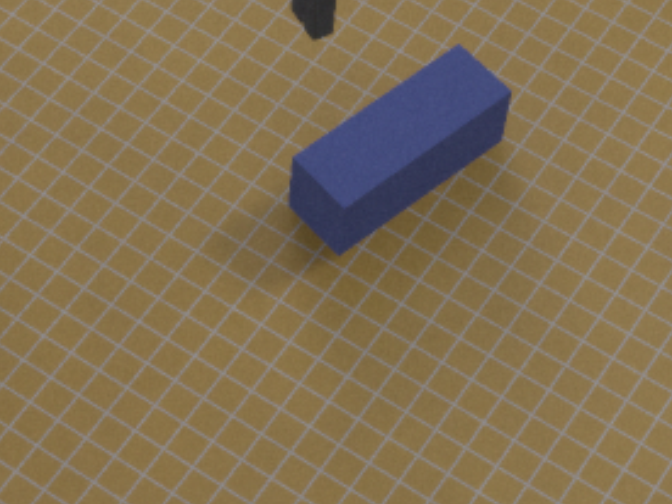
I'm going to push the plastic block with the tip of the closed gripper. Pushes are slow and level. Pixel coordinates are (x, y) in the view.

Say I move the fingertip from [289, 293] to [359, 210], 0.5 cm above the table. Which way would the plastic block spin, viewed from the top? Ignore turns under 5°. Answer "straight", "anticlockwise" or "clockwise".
straight
